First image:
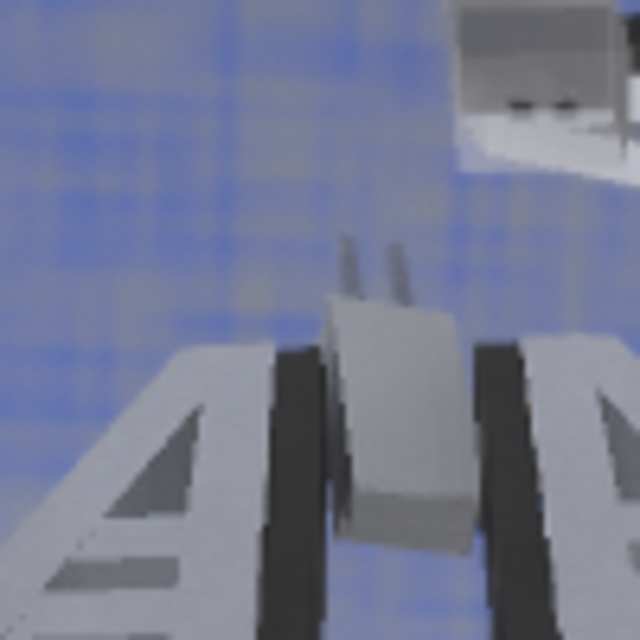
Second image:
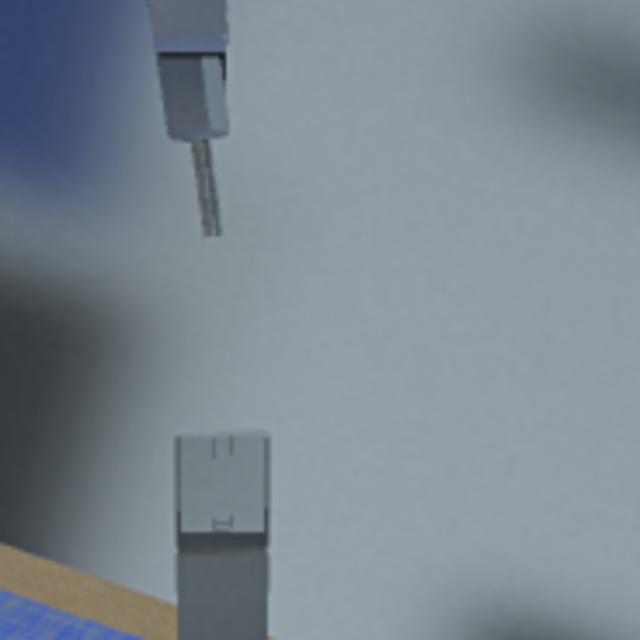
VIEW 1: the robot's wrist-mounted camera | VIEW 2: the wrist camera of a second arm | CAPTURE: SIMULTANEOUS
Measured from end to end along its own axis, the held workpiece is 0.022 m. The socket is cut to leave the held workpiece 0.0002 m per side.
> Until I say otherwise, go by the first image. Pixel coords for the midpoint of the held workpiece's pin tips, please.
(369, 245)
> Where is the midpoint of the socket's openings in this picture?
(543, 112)
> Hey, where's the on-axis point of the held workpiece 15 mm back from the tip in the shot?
(397, 427)
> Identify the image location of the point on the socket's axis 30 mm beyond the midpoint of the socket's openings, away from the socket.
(589, 364)
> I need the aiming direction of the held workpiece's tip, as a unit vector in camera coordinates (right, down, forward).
[-0.11, -0.64, 0.76]
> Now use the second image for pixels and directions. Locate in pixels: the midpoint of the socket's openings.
(222, 432)
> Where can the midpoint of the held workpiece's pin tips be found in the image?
(214, 236)
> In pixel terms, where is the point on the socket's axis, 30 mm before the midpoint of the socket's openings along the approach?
(222, 2)
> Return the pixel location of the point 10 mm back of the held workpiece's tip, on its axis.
(195, 103)
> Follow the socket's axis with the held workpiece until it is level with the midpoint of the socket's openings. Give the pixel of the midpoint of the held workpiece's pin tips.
(214, 426)
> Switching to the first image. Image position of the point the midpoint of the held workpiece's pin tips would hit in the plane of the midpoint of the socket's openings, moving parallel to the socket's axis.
(368, 129)
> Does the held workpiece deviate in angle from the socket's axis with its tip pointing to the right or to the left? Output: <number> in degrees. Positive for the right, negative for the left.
-4
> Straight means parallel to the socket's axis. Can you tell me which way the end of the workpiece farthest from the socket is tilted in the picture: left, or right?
Right
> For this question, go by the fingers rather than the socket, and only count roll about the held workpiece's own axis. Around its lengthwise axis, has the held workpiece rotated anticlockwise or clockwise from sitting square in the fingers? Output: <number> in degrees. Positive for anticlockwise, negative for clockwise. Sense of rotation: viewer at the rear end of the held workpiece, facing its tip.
-16
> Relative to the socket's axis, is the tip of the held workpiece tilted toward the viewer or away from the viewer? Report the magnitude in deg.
9° toward
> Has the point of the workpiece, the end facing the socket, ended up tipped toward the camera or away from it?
Toward the camera
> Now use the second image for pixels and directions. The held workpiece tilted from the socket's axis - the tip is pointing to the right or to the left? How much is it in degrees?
8° right
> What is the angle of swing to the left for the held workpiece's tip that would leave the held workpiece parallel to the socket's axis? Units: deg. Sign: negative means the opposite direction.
8
